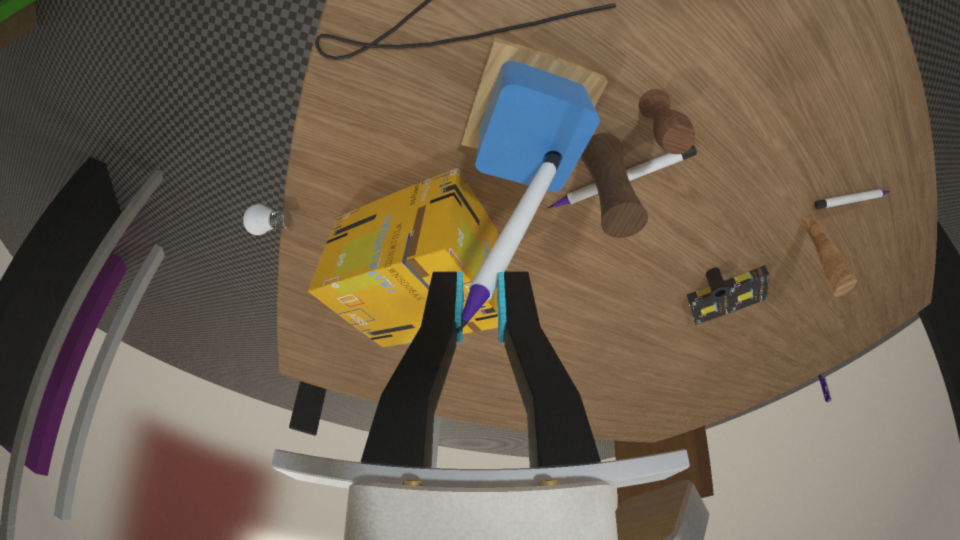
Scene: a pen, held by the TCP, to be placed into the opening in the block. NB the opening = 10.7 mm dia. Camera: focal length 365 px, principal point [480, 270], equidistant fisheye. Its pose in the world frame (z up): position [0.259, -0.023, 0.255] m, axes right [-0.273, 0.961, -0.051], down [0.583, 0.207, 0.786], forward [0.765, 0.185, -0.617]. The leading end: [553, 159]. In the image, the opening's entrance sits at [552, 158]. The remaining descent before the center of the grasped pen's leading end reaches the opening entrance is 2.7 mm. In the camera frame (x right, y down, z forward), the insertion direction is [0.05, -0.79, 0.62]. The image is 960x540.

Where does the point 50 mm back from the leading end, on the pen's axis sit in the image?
[529, 203]
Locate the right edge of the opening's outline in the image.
[561, 157]
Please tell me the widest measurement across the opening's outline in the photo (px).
18 px
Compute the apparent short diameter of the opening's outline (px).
14 px
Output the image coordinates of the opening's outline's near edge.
[551, 151]
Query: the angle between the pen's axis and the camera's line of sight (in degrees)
29 degrees
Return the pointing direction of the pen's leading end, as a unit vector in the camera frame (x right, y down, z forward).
[0.39, -0.66, 0.65]
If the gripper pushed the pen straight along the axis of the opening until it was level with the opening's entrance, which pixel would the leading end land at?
[553, 157]
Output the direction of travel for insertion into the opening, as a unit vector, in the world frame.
[0.00, 0.00, -1.00]
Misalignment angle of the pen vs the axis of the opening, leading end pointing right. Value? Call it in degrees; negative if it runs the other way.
18
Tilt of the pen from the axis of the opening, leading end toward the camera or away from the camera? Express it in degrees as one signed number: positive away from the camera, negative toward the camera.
12
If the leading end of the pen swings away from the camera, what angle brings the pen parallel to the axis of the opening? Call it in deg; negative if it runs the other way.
-12
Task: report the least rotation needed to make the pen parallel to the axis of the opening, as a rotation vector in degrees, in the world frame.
[-21, 0, 0]
